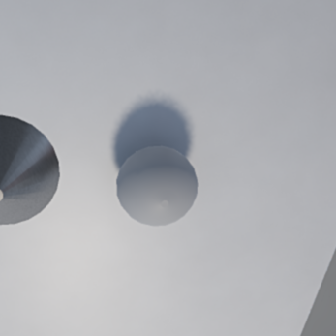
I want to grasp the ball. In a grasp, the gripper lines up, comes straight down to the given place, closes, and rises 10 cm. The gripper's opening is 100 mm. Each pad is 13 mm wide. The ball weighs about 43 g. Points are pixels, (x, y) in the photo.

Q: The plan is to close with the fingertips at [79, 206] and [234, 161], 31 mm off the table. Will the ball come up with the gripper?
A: Yes.
